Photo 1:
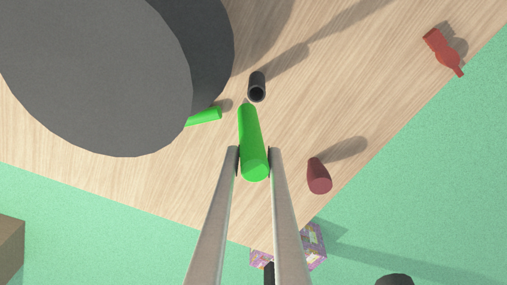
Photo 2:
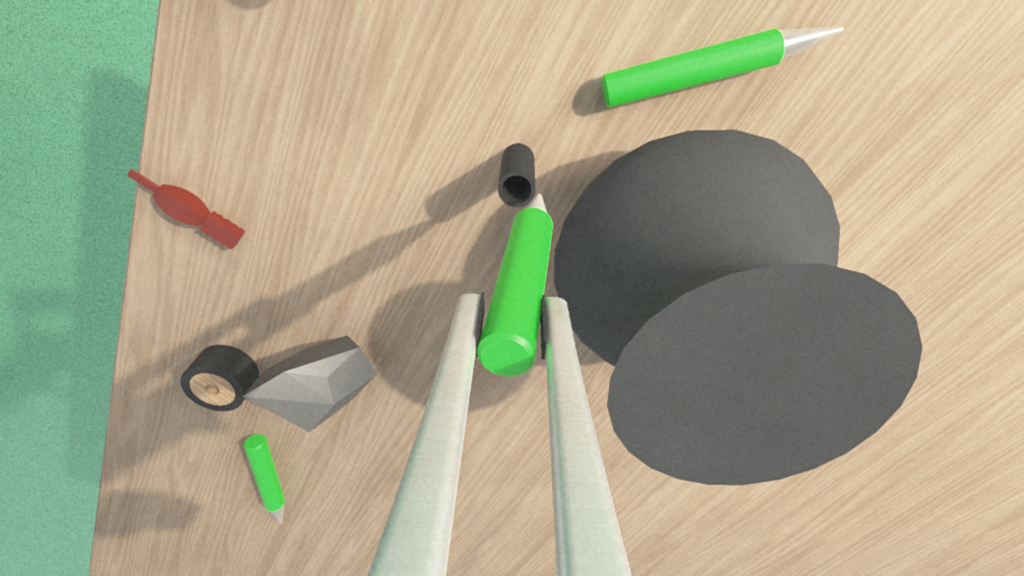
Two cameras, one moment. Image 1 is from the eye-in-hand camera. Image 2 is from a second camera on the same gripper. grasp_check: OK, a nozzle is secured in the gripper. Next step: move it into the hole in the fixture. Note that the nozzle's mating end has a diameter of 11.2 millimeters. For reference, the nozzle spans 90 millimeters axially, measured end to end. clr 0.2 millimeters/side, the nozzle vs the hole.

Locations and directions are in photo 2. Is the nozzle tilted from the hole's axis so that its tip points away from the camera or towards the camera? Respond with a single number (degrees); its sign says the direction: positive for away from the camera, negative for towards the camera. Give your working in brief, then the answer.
Tip at (538, 196)
50 mm back along its center line: (524, 265)
If it were straight, that would be at (542, 262)
The difference has a component of 3.4 px away from the camera
At about 2.97 px/mm, that's 3.4 / 2.97 = 1.1 mm
Its tail end leans asin(1.1 / 50) = 1° that way, so its tip points towards the camera
Answer: -1
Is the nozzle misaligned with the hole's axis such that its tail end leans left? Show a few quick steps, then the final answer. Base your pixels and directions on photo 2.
Tip at (538, 196)
50 mm back along its center line: (524, 265)
If it were straight, that would be at (542, 262)
The difference has a component of 17.9 px left
At about 3.43 px/mm, that's 17.9 / 3.43 = 5.2 mm
Its tail end leans asin(5.2 / 50) = 6° that way, so its tip points right
Answer: yes
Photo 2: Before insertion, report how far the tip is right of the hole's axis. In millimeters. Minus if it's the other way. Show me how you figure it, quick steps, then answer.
Tip at (538, 196), hole at (516, 189)
Gap along the axis ≈ 8.5 mm
Pushed straight in, it lands at (538, 188)
Its miss has a component of 21.8 px right
Scale that way ≈ 2.56 px/mm
Offset = 21.8 / 2.56 = 8.5 mm
Answer: 8.5
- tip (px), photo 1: (245, 98)
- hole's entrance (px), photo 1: (256, 93)
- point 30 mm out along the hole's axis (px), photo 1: (255, 110)
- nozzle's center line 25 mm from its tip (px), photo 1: (247, 112)
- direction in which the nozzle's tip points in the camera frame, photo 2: [0.13, -0.56, 0.82]
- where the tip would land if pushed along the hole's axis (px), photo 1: (245, 94)
